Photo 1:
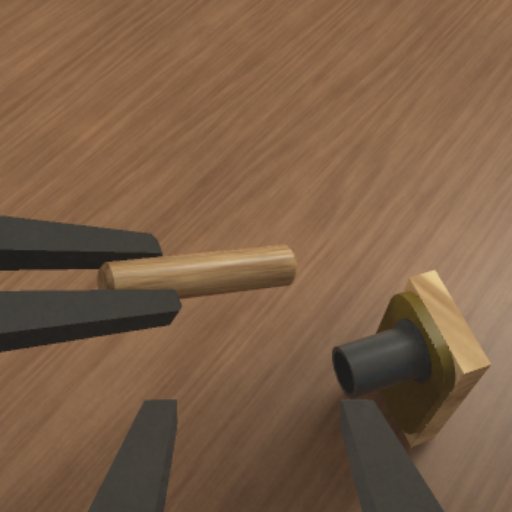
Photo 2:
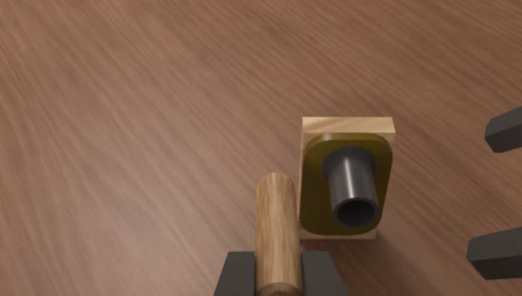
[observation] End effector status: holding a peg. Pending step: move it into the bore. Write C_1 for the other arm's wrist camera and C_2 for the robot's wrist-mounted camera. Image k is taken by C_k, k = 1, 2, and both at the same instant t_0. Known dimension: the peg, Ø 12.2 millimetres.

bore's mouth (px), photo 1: [343, 372]
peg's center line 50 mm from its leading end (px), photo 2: [278, 288]
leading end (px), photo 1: [289, 264]
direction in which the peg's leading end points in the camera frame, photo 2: [0.01, -0.44, 0.90]
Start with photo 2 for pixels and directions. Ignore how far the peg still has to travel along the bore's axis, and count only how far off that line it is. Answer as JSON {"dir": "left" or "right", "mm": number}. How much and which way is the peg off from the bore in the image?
{"dir": "left", "mm": 25.9}
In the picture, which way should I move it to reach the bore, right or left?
right
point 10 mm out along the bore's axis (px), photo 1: [313, 382]
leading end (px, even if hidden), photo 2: [275, 187]
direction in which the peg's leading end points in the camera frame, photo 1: [0.89, -0.10, 0.44]
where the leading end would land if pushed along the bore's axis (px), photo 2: [275, 168]
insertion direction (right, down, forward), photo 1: [0.94, -0.27, 0.22]
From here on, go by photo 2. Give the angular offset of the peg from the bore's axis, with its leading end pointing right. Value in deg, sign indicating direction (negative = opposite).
-1.6
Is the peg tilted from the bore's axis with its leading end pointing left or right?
left
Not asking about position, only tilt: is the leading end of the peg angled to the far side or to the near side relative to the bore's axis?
far side
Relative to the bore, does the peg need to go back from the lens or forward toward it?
Back from the lens, 25.5 mm.
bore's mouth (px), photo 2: [355, 213]
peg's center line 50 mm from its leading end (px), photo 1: [126, 283]
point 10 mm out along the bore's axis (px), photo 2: [359, 235]
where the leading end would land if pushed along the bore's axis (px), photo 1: [316, 257]
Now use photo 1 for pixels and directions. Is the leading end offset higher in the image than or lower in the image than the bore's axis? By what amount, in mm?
higher, 35.5 mm
